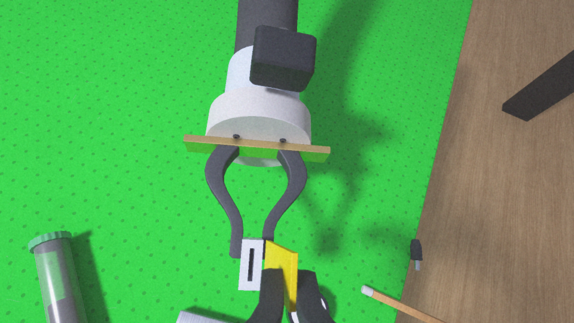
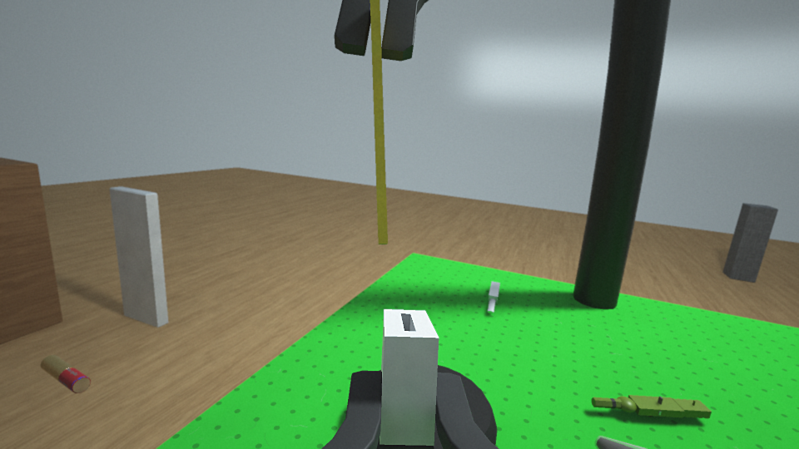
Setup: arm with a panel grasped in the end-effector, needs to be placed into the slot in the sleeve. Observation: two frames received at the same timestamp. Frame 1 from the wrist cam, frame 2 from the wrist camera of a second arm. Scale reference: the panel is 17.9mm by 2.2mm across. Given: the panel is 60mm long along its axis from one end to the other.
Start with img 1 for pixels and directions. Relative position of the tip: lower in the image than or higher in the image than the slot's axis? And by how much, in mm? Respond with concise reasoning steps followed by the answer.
Tip at [267, 257], slot at [251, 264]
Gap along the axis ≈ 21.3 mm
Pushed straight in, it lands at [264, 253]
Its miss has a component of 11.2 px toward the top of the picture
Scale that way ≈ 1.76 px/mm
Offset = 11.2 / 1.76 = 6.4 mm
Final answer: 6.4 mm higher
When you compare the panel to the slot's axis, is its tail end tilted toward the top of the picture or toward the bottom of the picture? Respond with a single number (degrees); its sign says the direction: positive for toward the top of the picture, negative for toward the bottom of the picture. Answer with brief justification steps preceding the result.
Tip at [267, 257]
50 mm back along its center line: [287, 276]
If it were straight, that would be at [276, 276]
The difference has a component of 0.2 px toward the top of the picture
At about 3.0 px/mm, that's 0.2 / 3.0 = 0.1 mm
Its tail end leans asin(0.1 / 50) = 0° that way
Final answer: 0
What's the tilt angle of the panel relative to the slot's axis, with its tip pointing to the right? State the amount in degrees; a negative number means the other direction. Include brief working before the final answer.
Tip at [267, 257]
50 mm back along its center line: [287, 276]
If it were straight, that would be at [276, 276]
The difference has a component of 11.1 px to the right
At about 2.8 px/mm, that's 11.1 / 2.8 = 4.0 mm
Its tail end leans asin(4.0 / 50) = 5° that way, so its tip points to the left
Final answer: -5
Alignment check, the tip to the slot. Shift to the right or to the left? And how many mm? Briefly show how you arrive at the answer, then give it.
Tip at [267, 257], slot at [251, 264]
Gap along the axis ≈ 21.3 mm
Pushed straight in, it lands at [264, 253]
Its miss has a component of 13.4 px to the right
Scale that way ≈ 1.69 px/mm
Offset = 13.4 / 1.69 = 7.9 mm
Final answer: 7.9 mm left
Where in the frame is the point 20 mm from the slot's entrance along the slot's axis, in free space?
[251, 270]
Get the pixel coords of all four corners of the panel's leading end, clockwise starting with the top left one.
[266, 240], [270, 240], [267, 276], [263, 275]
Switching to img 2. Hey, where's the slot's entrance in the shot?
[407, 321]
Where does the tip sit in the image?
[383, 242]
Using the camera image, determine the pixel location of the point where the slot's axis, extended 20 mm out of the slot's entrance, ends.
[411, 247]
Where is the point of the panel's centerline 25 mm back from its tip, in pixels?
[379, 142]
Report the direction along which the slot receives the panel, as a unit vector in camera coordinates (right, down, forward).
[-0.05, 1.00, 0.00]
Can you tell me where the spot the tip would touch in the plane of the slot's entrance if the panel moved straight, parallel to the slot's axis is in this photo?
[379, 327]
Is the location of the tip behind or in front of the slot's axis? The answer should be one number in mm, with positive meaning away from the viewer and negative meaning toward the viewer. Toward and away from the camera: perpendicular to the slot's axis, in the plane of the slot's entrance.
-7.1
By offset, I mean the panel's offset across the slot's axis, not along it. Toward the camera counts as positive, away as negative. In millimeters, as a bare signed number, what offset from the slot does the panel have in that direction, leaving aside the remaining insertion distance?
7.1
